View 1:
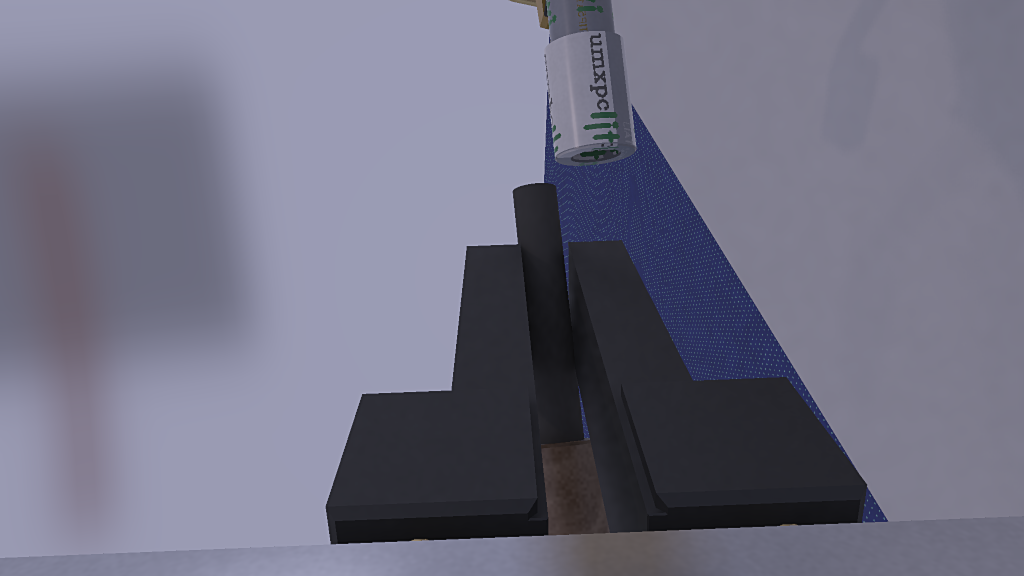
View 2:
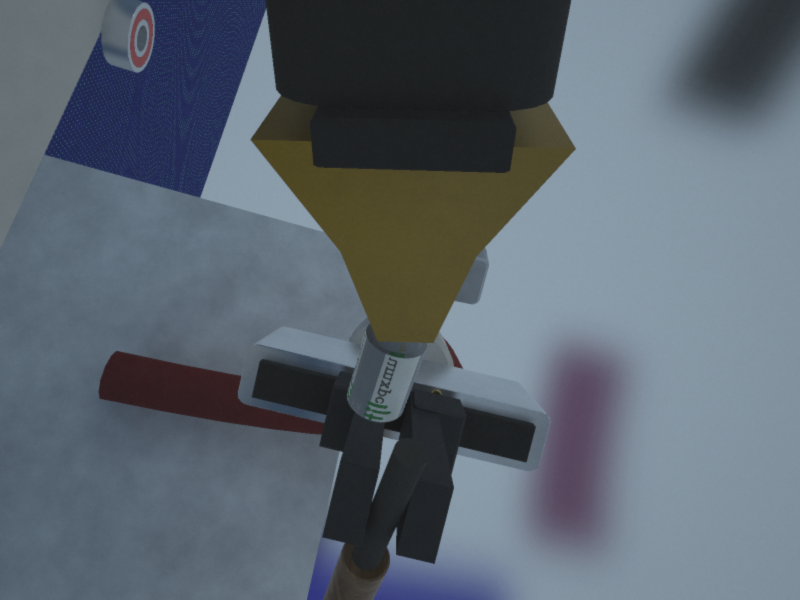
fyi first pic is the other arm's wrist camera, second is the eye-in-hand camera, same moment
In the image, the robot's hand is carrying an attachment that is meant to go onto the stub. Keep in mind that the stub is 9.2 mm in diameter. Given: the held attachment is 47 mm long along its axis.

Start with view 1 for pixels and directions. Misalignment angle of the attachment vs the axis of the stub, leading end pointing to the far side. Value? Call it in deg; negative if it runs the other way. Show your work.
Leading end at (595, 156)
30 mm back along its center line: (579, 8)
If it were straight, that would be at (578, 13)
The difference has a component of 5.9 px to the near side
At about 2.46 px/mm, that's 5.9 / 2.46 = 2.4 mm
Its tail end leans asin(2.4 / 30) = 5° that way, so its leading end points to the far side
Final answer: 5

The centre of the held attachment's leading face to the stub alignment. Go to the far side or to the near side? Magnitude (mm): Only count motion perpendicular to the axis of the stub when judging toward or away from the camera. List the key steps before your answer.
View 1: leading end at (595, 156), stub at (534, 189)
View 2: leading end at (375, 401), stub at (411, 452)
Let g be the gap along the axis, d the offset away from view 1's camera, and s the offset to the right in view 1
s ≈ 13.1 mm
In view 1 it looks 5.1 mm out along the axis: 0.96 g - 0.27 d + 0.01 s = 5.1
In view 2 it looks 8.1 mm out along the axis: 0.65 g - 0.76 d - 0.1 s = 8.1
Solving: g = 2.2 mm, d = -10.5 mm
Final answer: Far side, 10.5 mm
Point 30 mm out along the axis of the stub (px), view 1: (519, 55)
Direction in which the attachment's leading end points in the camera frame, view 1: [0.10, 0.99, -0.09]
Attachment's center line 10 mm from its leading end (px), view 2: (384, 373)
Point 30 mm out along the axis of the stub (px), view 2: (446, 370)
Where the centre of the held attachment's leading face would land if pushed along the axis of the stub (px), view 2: (373, 406)
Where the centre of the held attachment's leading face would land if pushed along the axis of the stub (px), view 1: (597, 166)
